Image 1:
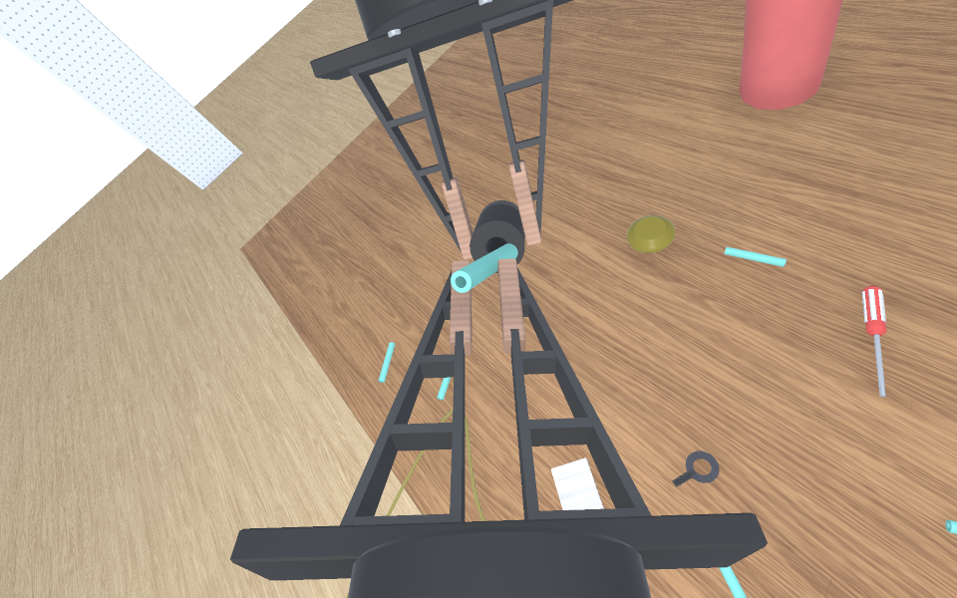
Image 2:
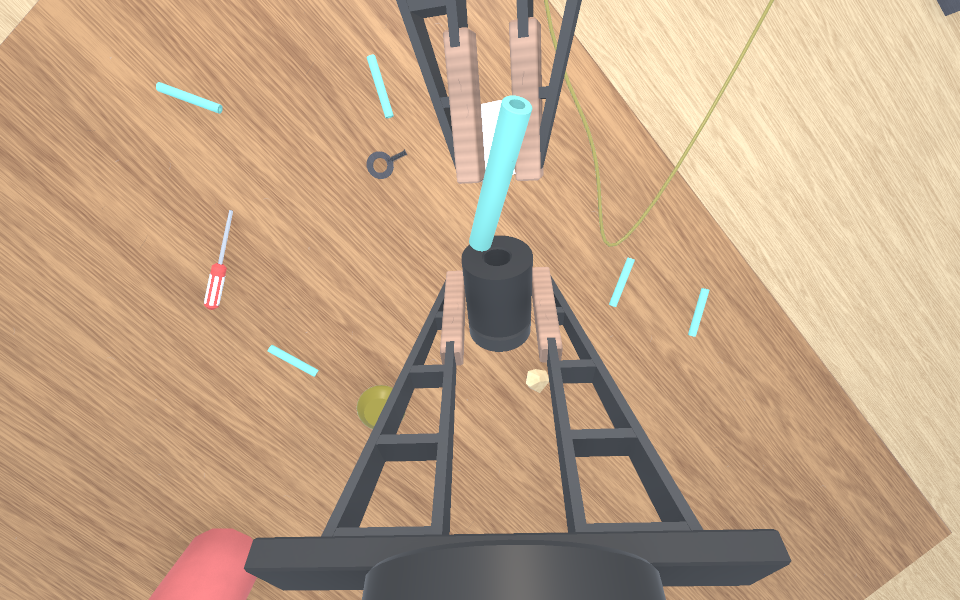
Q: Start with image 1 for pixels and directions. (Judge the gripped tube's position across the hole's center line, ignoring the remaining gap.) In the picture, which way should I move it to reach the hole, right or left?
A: left
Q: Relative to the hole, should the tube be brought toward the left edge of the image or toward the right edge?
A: It should be brought toward the left edge.
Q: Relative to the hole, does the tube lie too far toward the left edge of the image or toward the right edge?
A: It lies too far toward the right edge.
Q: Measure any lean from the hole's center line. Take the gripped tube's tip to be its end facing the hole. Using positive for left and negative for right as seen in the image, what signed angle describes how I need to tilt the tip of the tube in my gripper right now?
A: 17°
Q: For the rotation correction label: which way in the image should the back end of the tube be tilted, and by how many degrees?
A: Right, 17°
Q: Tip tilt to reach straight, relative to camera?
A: 6° toward the camera.
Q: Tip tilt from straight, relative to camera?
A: 6° away from the camera.
